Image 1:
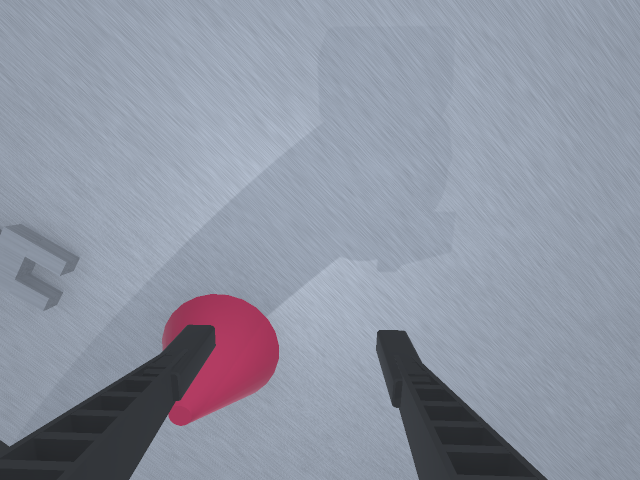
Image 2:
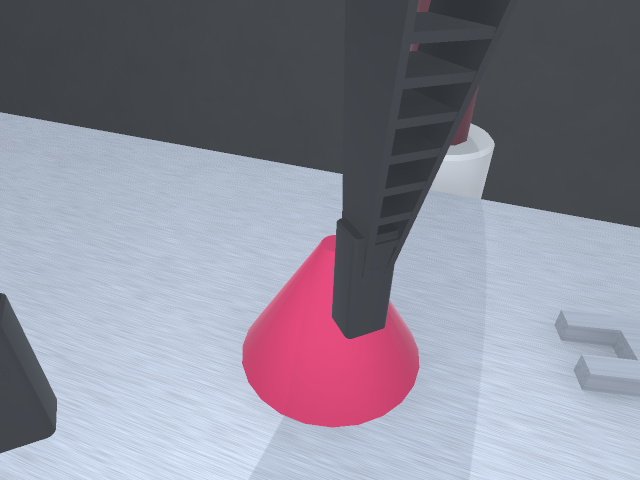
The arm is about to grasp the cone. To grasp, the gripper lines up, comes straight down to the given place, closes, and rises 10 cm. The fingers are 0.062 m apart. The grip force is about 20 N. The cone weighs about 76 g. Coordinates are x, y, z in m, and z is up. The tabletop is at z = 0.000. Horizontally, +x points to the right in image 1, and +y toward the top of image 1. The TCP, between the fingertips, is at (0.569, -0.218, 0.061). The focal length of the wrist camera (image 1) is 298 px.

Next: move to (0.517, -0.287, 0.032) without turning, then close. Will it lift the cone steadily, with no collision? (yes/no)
no

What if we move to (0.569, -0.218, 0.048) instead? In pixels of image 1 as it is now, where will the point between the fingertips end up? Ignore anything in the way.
(298, 323)

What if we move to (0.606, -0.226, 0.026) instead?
(377, 316)

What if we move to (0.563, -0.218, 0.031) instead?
(290, 306)

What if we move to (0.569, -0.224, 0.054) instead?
(299, 343)
